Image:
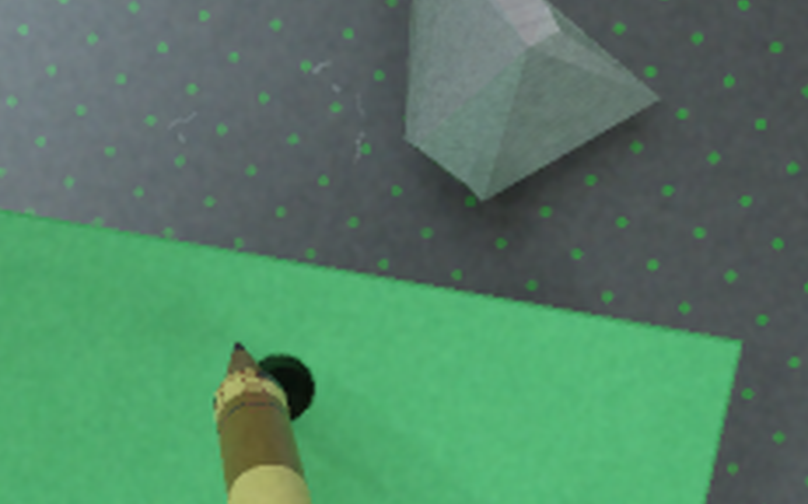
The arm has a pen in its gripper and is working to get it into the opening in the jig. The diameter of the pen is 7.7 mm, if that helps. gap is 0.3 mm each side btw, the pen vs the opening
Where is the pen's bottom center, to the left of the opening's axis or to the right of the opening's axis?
Left

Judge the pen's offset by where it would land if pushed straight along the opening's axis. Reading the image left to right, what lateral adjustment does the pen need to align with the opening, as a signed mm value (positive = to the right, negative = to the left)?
+5.0 mm
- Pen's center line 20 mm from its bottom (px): [250, 410]
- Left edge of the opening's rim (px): [245, 388]
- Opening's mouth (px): [279, 388]

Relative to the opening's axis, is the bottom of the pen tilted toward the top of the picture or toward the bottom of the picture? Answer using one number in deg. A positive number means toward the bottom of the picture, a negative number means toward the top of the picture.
-24

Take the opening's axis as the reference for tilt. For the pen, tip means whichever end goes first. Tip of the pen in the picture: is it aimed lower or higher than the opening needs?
higher

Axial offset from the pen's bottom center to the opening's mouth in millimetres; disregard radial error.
Hard to tell when looking along the axis: about 0 to 7 mm. A look from the side would help.
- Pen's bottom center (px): [237, 345]
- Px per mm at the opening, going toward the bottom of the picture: 8.4

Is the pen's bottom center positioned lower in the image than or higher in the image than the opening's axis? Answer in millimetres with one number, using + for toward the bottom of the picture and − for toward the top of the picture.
-5.2

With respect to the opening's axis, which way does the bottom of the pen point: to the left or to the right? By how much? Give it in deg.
6° left

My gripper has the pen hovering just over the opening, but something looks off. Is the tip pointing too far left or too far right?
Too far left.
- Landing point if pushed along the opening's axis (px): [238, 345]
